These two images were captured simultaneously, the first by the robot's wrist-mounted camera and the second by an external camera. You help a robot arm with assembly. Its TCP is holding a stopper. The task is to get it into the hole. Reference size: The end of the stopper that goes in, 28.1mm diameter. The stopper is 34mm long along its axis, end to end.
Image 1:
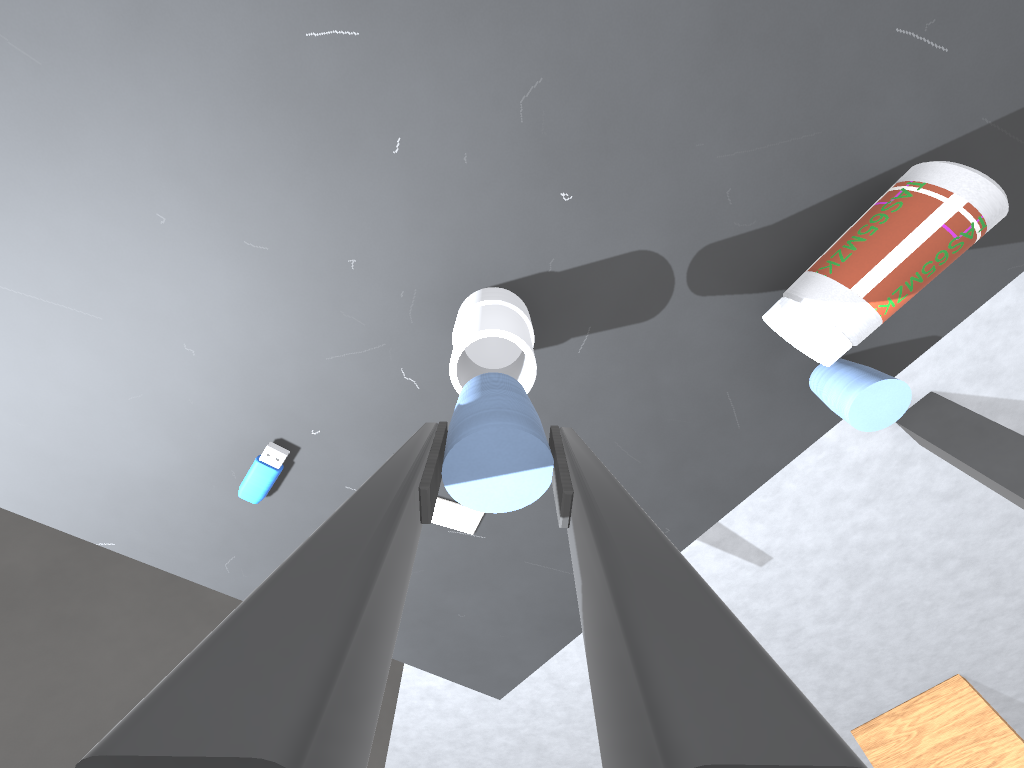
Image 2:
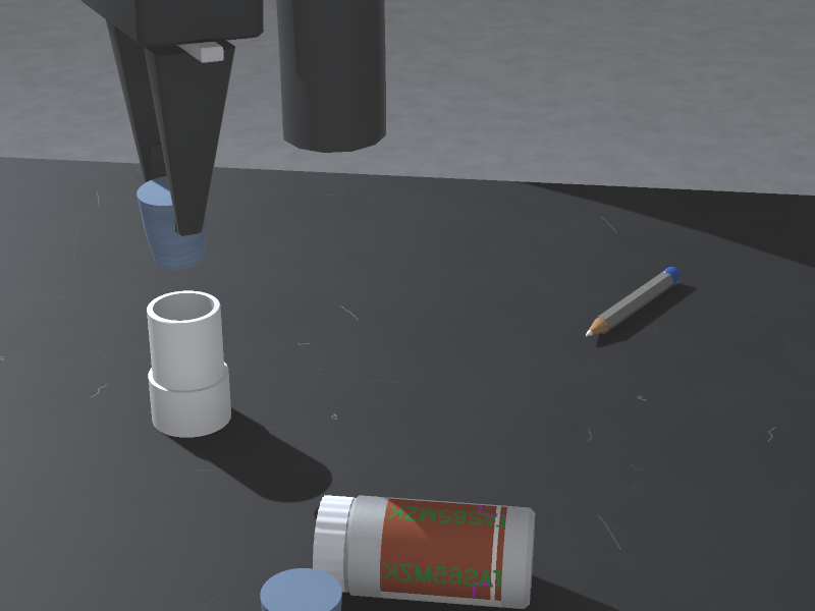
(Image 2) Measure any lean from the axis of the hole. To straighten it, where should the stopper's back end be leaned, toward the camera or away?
It should be leaned away from the camera.
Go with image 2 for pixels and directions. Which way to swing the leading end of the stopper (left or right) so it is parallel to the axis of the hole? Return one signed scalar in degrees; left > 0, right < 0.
3
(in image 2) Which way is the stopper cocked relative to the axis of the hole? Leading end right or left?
Right
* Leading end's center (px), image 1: [492, 402]
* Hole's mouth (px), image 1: [493, 371]
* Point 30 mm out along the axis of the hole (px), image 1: [492, 409]
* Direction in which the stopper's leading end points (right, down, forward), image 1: [-0.08, -0.51, 0.86]
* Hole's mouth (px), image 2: [183, 306]
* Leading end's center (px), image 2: [179, 257]
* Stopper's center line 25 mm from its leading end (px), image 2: [172, 208]
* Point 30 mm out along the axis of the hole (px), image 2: [179, 247]
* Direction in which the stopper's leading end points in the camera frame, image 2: [0.04, 0.85, 0.52]
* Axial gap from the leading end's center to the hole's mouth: 25.4 mm
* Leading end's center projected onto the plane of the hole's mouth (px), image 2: [183, 306]
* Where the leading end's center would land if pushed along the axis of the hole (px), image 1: [493, 371]
